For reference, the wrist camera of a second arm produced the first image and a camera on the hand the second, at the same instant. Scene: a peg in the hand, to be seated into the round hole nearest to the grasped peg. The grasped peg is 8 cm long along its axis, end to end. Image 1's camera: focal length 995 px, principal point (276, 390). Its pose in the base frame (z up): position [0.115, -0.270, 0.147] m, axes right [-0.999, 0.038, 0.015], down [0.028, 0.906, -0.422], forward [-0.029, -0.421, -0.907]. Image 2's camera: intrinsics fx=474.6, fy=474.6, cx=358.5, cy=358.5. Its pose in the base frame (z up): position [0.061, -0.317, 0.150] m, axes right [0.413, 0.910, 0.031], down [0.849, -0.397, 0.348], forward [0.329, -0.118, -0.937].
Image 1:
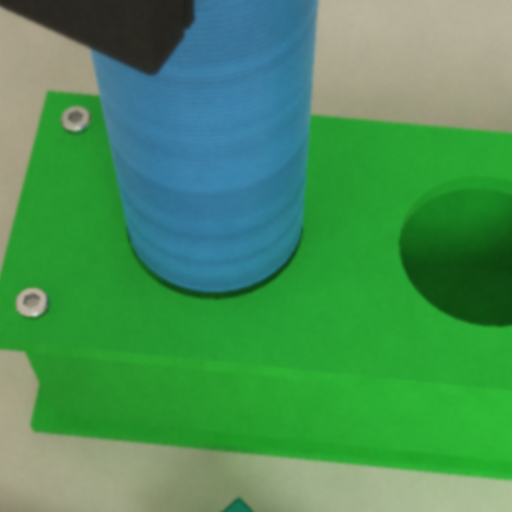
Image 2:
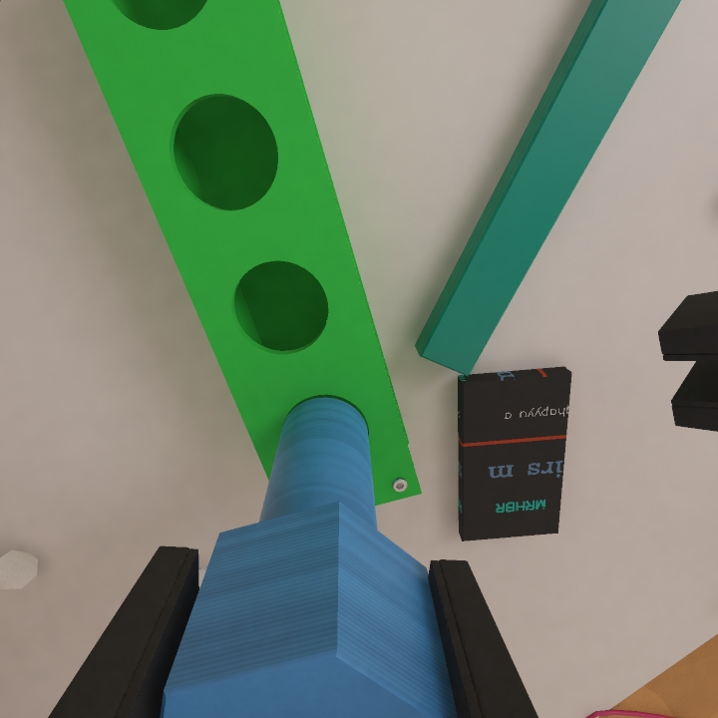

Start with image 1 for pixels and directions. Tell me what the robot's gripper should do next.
It's lined up and straight, so push it straight in.
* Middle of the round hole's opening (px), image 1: (215, 222)
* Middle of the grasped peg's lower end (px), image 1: (215, 215)
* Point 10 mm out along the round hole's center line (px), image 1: (212, 178)
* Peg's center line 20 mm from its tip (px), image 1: (208, 117)
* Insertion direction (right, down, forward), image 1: [-0.01, 0.42, 0.91]
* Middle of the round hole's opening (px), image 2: (325, 434)
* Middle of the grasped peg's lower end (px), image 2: (324, 436)
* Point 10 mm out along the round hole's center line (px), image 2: (324, 453)
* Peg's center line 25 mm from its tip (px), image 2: (320, 491)
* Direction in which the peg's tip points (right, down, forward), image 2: [-0.03, -0.35, 0.94]
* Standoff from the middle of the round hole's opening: 1.5 mm
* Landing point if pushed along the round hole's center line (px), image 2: (325, 434)
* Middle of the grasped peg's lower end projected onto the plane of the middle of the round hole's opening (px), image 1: (215, 222)
